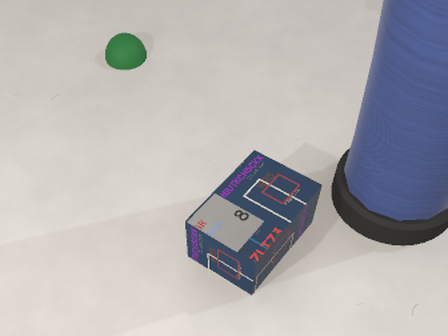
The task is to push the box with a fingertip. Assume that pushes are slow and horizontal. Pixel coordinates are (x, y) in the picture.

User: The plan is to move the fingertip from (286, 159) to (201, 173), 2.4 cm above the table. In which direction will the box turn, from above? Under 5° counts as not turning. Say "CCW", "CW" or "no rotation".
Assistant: CCW
